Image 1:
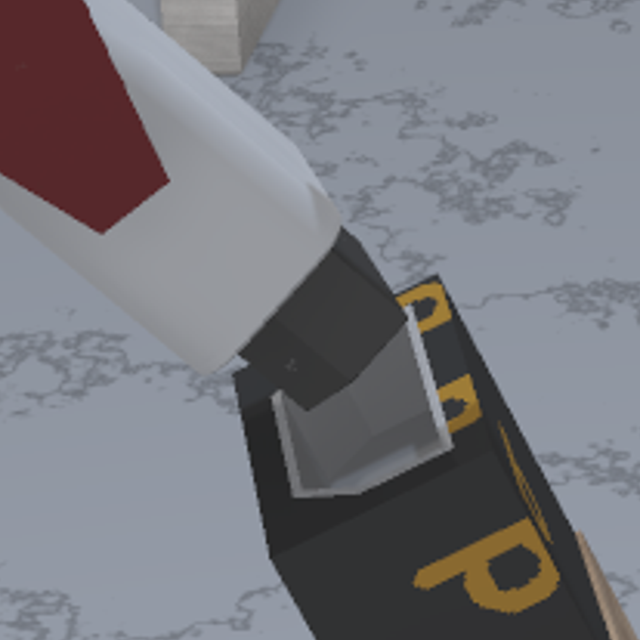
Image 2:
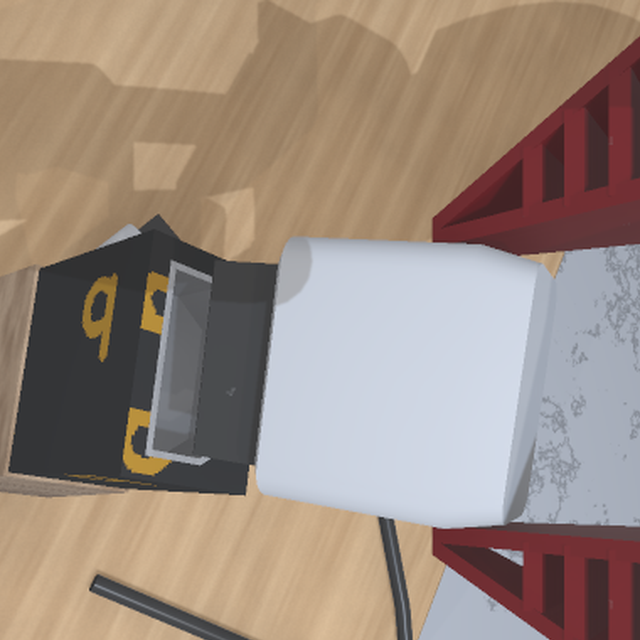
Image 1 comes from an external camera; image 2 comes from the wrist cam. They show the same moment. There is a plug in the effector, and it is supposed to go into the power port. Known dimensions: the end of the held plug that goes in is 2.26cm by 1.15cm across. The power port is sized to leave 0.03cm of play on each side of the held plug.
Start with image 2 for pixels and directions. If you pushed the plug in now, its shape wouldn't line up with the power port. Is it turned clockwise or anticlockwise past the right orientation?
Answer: It's turned anticlockwise past it.

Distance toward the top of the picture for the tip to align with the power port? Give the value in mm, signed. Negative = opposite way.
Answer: 0

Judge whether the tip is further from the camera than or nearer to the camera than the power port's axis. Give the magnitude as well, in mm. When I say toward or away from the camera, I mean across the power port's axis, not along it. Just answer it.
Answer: nearer, 2 mm

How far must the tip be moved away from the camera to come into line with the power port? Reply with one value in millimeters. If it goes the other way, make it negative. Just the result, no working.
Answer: 2

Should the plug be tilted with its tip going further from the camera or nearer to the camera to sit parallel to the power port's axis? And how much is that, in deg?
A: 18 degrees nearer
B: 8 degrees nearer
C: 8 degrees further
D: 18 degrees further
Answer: D

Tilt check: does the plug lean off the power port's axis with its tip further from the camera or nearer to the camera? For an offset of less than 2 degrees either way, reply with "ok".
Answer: nearer

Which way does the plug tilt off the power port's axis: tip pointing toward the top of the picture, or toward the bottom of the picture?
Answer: up

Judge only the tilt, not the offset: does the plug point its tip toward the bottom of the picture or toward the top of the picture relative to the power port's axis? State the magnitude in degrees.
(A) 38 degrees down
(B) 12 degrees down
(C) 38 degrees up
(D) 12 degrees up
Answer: D

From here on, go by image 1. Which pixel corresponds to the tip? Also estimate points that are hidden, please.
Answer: (338, 331)

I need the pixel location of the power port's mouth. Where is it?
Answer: (357, 410)

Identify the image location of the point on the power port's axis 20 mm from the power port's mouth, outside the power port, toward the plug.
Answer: (254, 221)

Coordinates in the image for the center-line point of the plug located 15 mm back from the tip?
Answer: (206, 219)

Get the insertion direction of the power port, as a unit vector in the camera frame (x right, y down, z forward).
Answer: [0.39, 0.83, 0.39]

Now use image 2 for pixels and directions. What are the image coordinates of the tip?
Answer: (228, 362)

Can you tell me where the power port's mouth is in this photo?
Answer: (202, 369)

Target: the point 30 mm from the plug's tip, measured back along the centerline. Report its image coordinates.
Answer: (466, 390)

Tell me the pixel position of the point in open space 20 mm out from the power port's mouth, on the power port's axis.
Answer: (311, 356)

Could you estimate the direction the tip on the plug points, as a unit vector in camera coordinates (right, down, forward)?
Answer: [-0.91, -0.15, 0.38]

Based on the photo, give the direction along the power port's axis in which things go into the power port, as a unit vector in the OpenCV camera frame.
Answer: [-0.73, 0.00, 0.68]

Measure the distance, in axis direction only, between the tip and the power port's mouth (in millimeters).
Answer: 7 mm

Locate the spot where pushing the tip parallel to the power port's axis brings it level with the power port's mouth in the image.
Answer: (191, 367)

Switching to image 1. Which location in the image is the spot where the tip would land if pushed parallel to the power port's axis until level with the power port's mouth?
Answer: (376, 399)

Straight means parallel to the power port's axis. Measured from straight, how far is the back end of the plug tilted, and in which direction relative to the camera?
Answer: 8°, away from the camera

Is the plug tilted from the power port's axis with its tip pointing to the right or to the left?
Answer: right

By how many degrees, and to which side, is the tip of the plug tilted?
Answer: 20° to the right

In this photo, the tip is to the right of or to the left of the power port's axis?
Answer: right

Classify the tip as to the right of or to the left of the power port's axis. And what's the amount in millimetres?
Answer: right, 2 mm
